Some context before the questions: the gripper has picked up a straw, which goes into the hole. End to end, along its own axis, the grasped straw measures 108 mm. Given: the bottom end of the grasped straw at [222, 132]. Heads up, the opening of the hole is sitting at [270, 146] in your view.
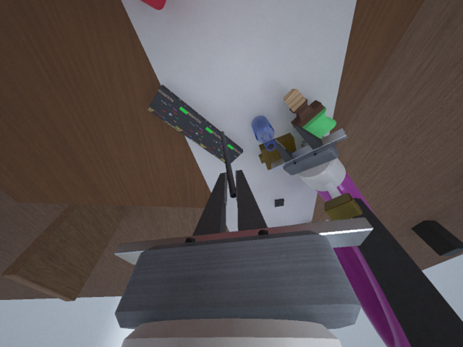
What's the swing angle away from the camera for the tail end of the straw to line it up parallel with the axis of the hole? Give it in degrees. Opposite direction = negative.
1
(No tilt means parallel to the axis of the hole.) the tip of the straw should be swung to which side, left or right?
right
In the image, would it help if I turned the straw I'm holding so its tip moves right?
Yes
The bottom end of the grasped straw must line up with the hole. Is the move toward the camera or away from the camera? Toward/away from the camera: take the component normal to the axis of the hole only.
Away
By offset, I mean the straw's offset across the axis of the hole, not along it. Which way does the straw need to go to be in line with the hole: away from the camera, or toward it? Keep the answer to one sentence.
It needs to go away from the camera.
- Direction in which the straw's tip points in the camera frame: [-0.12, -0.60, 0.79]
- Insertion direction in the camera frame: [-0.05, -0.64, 0.77]
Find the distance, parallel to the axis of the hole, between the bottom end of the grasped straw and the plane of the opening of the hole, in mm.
Can't tell exactly from this far: probably 0 to 23 mm. A closer look would help.
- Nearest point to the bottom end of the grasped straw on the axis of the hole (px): [272, 150]
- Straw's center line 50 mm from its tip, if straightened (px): [222, 155]
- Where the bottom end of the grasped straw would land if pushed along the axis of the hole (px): [222, 129]
